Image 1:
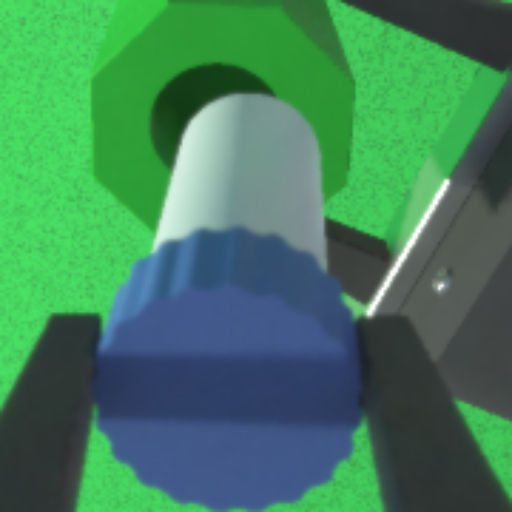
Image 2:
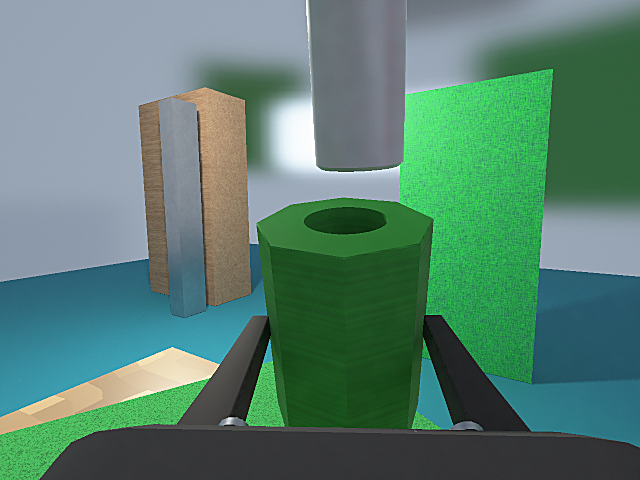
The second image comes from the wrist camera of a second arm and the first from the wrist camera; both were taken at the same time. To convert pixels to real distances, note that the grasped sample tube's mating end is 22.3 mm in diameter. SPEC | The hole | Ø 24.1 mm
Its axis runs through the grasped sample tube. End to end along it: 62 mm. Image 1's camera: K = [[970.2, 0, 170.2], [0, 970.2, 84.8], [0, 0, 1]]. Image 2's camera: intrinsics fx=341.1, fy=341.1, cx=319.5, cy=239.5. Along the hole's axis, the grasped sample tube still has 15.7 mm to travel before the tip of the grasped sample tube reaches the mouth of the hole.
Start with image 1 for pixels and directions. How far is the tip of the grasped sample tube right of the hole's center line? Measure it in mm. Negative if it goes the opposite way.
5.5
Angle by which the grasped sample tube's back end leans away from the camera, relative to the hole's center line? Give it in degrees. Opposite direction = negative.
-0.7
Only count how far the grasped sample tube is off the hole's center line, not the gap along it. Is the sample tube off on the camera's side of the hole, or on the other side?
the camera's side
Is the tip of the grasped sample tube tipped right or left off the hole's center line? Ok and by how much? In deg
3.7 degrees right
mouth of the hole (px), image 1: [216, 126]
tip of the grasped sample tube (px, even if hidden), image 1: [249, 155]
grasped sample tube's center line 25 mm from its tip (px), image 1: [242, 229]
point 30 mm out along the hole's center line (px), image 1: [214, 205]
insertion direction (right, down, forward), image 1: [0.05, -0.35, 0.94]
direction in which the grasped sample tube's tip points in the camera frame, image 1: [0.12, -0.34, 0.93]
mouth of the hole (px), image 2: [345, 219]
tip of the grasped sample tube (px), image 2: [359, 166]
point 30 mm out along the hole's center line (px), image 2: [343, 107]
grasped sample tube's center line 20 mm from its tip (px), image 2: [357, 81]
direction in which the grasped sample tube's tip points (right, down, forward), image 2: [0.06, 0.95, 0.31]
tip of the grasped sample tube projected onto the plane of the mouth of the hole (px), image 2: [359, 223]
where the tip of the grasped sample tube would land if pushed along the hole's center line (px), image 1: [247, 118]
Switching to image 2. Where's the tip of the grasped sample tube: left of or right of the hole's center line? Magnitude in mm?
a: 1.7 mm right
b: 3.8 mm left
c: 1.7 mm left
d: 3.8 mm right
d
